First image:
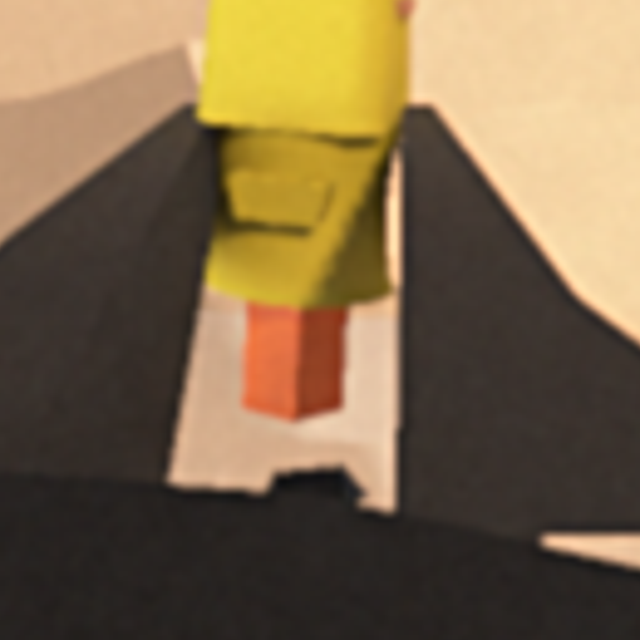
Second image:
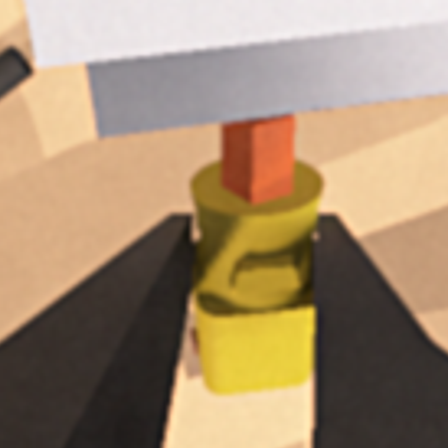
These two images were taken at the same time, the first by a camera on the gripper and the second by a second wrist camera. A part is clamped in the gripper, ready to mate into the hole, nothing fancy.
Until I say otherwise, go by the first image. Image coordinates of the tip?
[292, 404]
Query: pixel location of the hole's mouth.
[311, 491]
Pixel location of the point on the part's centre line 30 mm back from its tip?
[309, 63]
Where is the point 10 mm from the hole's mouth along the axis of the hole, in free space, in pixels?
[303, 388]
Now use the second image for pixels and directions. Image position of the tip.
[259, 106]
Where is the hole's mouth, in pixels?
[243, 46]
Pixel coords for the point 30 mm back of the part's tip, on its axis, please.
[254, 302]
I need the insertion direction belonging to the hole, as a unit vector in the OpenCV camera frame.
[-0.05, -0.89, -0.45]
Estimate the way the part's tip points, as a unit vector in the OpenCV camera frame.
[0.06, -0.82, -0.57]
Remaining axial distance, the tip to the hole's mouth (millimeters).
8 mm
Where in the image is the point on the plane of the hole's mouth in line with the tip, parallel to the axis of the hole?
[254, 42]
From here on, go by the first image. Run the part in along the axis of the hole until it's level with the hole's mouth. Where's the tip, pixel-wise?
[298, 484]
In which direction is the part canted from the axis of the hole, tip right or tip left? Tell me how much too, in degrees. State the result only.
Left, 7°
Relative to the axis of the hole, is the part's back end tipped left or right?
Right
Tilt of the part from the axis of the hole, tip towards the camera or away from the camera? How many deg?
Towards, 7°
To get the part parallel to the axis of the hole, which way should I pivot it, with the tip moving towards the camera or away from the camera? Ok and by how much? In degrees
Away, 7°
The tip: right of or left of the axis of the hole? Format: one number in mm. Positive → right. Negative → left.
-1
